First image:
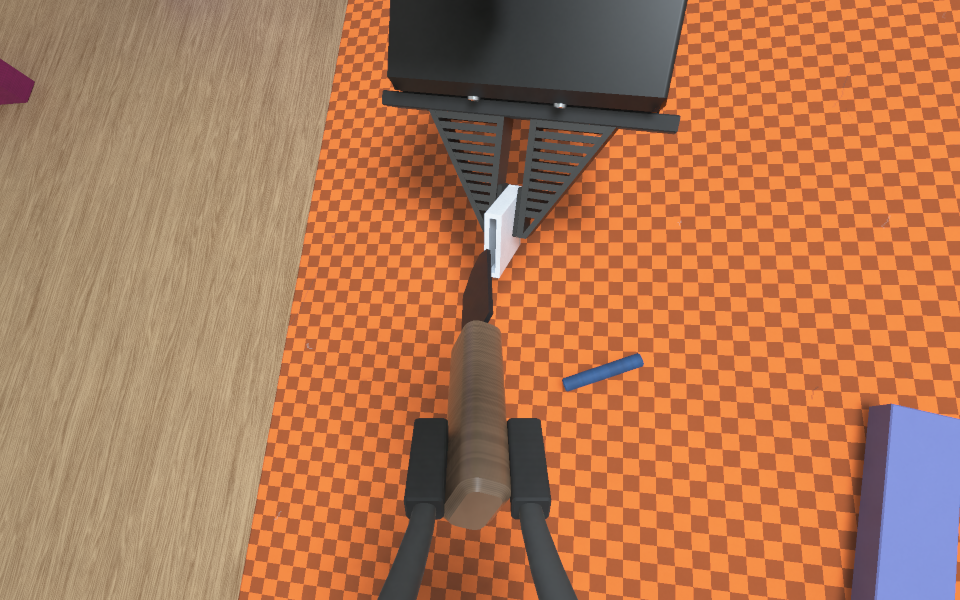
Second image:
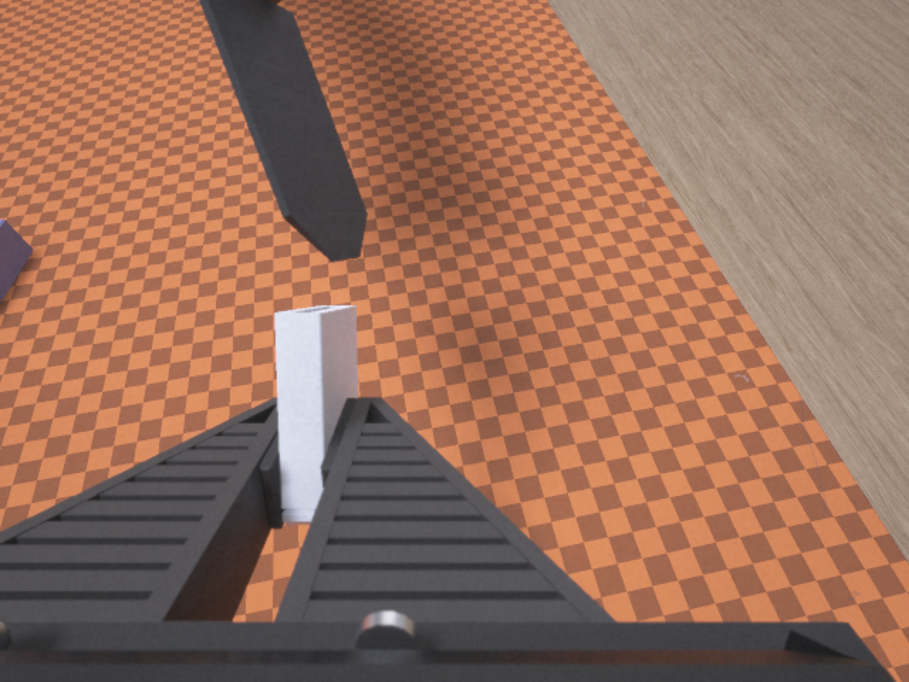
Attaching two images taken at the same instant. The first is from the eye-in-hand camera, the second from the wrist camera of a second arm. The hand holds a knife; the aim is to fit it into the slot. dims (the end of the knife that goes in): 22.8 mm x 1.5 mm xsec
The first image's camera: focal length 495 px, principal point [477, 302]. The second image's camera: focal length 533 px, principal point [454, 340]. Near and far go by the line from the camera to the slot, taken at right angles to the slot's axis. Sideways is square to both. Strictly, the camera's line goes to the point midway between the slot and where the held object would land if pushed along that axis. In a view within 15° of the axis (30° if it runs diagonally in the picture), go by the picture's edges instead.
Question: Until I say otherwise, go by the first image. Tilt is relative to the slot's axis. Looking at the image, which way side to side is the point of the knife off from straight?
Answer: Left
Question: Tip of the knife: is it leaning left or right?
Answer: Left.
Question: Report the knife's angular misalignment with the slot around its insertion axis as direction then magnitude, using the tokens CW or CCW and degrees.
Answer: CW 24
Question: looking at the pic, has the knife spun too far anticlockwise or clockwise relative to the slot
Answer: clockwise
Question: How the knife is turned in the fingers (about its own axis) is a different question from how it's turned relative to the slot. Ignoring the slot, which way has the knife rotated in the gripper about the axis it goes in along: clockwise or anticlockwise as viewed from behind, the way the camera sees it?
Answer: clockwise
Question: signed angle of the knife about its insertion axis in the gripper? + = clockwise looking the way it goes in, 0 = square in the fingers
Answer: +24°
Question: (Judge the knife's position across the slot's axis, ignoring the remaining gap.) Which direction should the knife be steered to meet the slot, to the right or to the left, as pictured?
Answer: It should be steered to the right.
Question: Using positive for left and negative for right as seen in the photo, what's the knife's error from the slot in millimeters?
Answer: +1.4 mm
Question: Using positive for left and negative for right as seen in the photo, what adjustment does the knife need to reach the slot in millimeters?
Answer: -1.4 mm
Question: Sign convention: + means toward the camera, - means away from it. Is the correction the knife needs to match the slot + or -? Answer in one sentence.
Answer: The correction is +.
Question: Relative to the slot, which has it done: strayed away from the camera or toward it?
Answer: away
